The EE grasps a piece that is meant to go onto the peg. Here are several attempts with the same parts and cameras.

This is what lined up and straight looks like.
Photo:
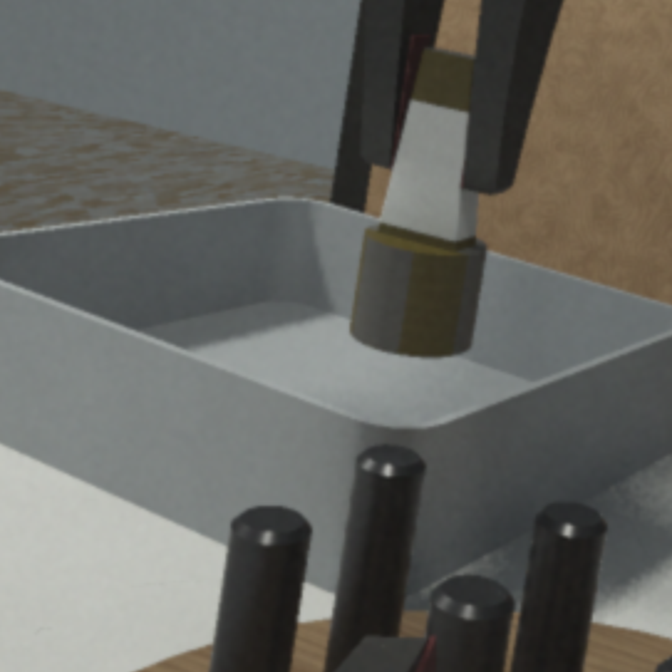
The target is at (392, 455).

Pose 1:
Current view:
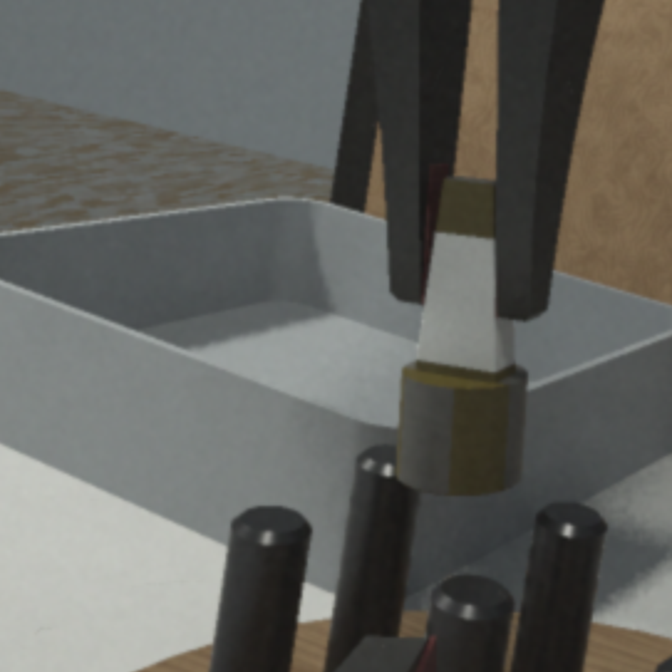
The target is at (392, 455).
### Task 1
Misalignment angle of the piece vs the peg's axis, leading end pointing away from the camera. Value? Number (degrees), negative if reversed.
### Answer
-3
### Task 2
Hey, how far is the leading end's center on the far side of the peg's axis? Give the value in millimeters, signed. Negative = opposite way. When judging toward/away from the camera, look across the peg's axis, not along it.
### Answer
-8.8
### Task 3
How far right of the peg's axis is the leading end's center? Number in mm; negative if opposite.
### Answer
12.1
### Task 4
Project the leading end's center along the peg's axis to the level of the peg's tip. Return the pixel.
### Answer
(458, 482)
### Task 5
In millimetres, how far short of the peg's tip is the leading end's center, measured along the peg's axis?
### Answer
1.4 mm

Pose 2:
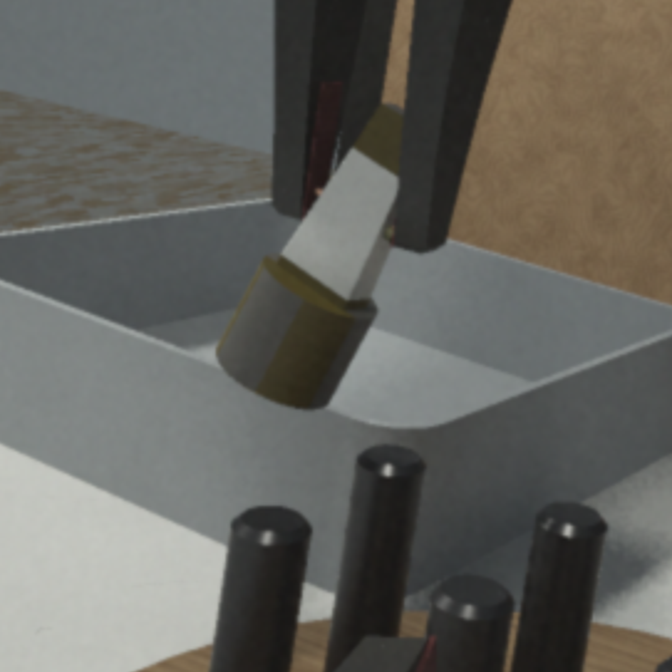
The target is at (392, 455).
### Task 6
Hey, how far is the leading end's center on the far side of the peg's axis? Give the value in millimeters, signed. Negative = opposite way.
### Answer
-2.0
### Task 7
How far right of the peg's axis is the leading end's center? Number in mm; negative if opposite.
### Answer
-22.4
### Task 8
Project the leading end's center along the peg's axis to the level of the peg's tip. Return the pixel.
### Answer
(262, 446)
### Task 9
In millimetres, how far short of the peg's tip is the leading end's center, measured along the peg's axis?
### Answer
12.7 mm

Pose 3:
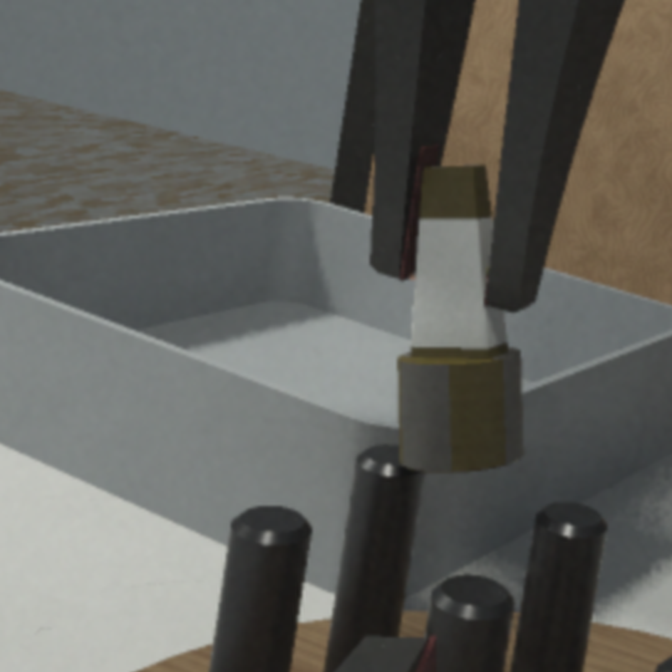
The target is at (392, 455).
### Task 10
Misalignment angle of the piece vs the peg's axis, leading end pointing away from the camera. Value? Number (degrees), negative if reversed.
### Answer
-9
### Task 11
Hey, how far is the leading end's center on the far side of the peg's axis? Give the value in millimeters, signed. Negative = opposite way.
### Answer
-4.3
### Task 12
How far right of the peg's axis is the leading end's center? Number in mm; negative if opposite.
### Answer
12.2
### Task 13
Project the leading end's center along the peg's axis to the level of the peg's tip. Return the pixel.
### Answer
(459, 472)
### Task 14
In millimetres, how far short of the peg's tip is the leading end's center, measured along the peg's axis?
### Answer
2.6 mm

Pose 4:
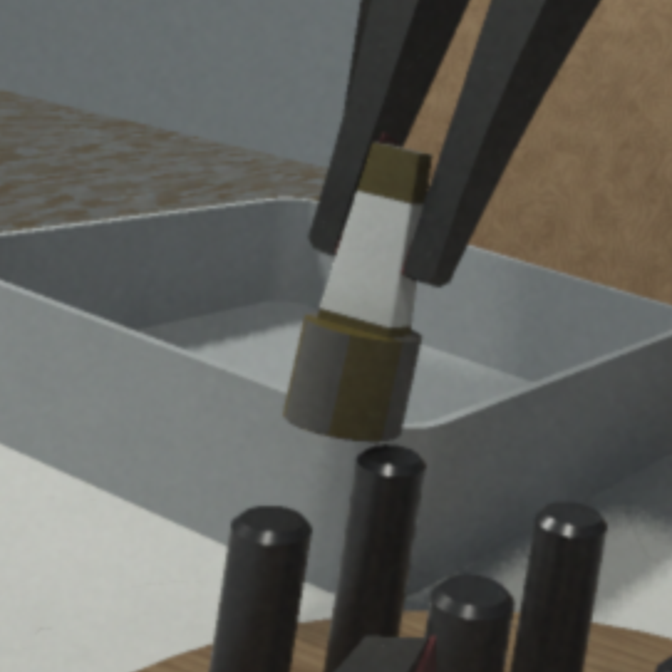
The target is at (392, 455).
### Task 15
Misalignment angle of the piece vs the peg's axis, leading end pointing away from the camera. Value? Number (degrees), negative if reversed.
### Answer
-7
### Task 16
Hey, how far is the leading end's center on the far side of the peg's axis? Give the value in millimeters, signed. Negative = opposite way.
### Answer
7.8
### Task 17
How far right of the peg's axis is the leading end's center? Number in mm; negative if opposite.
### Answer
-9.6
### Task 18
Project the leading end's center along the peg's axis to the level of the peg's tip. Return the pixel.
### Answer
(340, 433)
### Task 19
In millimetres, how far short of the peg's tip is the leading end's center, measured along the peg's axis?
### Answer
1.6 mm

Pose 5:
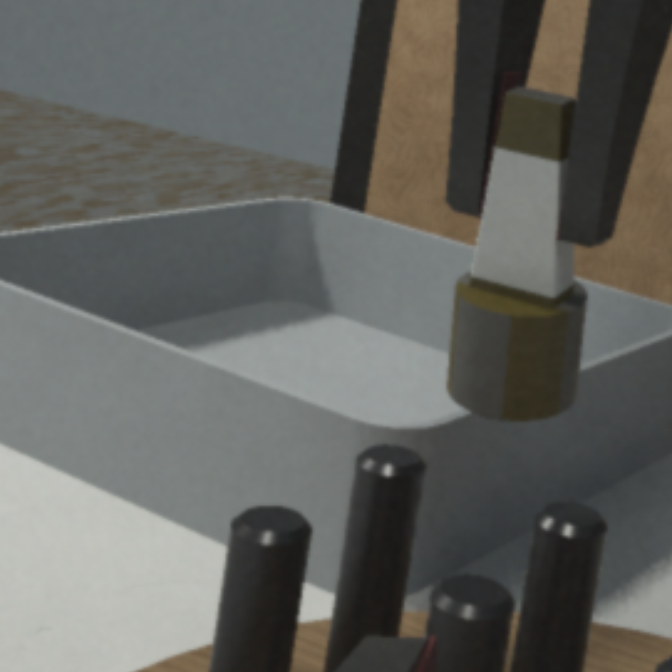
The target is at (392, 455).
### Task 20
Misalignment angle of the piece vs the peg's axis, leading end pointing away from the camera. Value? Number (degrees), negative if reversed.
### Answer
7
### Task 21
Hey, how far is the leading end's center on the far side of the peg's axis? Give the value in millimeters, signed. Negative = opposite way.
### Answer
-16.6
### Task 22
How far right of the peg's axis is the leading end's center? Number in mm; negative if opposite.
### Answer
18.4
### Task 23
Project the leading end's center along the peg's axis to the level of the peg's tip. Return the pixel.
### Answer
(493, 506)
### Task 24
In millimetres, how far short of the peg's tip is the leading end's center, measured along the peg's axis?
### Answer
19.9 mm

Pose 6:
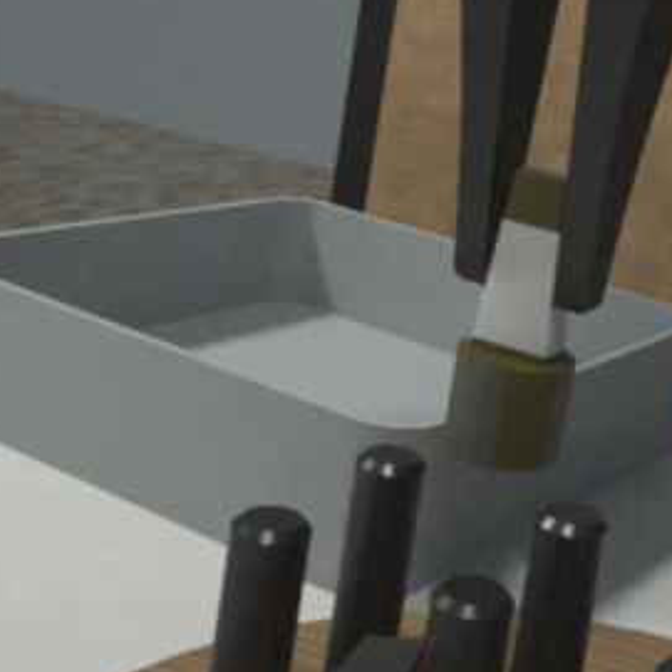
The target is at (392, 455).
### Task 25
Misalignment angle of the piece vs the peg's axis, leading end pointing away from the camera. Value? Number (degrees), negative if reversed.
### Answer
0
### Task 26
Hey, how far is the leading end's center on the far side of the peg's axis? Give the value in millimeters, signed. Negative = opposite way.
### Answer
5.0
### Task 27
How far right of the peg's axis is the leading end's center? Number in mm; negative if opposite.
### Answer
19.1
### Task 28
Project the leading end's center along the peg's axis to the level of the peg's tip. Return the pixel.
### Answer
(499, 458)
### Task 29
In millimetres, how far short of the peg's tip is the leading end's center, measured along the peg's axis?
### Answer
2.0 mm

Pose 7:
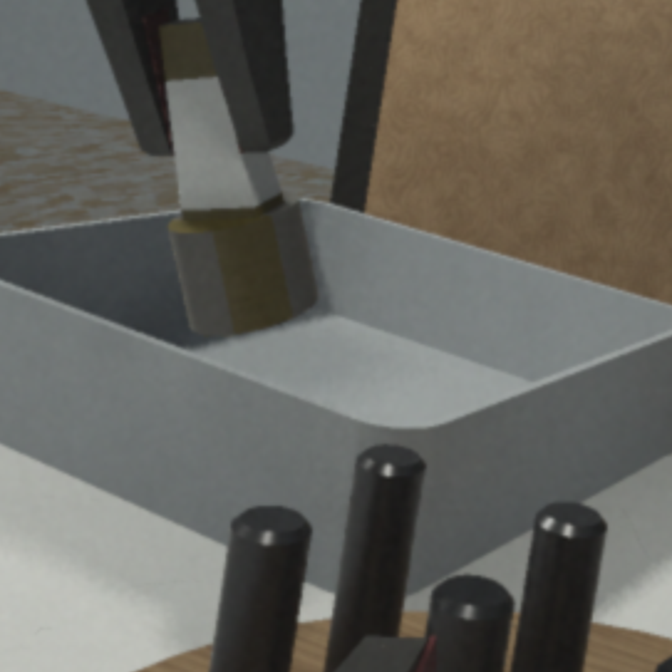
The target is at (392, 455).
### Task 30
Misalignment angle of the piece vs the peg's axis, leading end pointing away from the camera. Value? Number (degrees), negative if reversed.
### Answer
3
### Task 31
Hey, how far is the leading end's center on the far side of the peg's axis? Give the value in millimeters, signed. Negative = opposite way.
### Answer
-2.9
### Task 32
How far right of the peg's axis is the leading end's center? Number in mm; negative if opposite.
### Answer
-26.9
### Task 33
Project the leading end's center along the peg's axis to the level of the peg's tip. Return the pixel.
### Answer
(235, 446)
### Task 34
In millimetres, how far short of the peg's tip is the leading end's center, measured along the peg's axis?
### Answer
23.9 mm
